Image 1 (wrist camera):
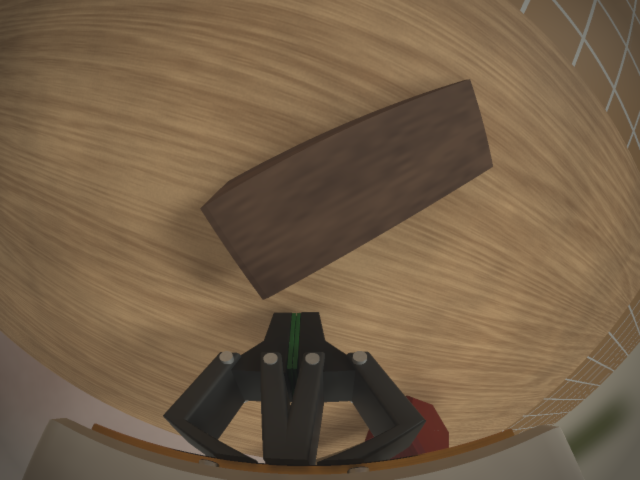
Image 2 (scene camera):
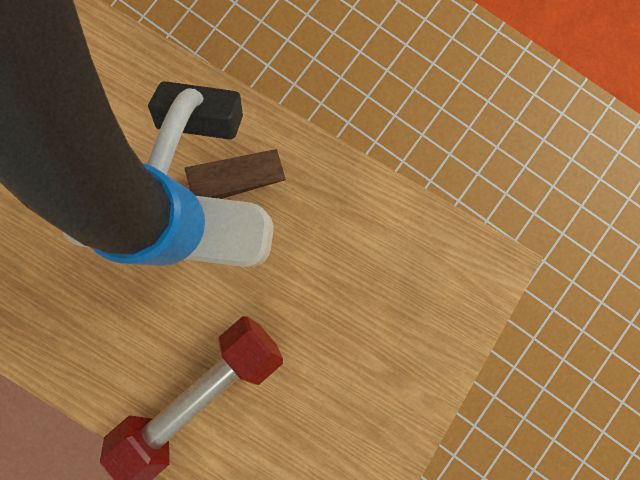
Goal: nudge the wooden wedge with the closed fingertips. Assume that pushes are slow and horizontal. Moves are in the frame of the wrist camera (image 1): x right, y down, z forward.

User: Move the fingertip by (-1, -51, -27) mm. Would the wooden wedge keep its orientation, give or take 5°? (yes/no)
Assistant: no
